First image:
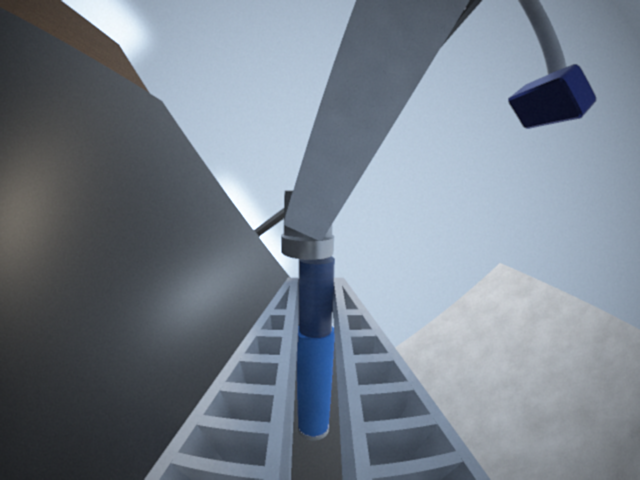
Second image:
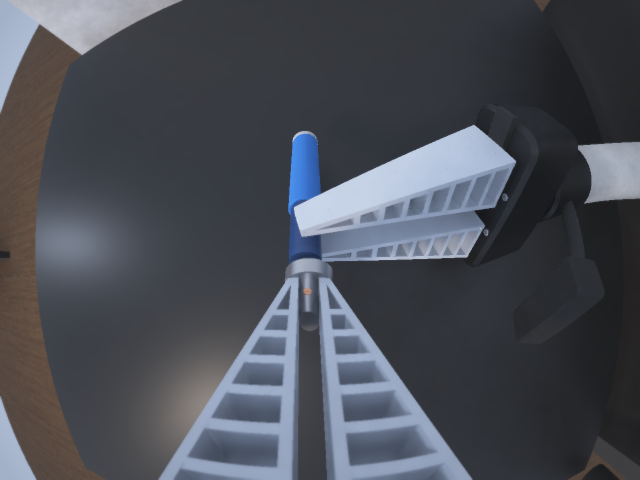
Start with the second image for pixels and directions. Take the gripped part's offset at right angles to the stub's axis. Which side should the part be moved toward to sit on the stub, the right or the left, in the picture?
left

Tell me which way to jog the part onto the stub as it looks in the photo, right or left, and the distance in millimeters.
Left, 1.9 millimeters

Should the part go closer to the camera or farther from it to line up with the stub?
Closer

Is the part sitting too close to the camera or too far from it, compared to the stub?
Too far

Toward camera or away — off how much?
4.3 mm away from the camera.
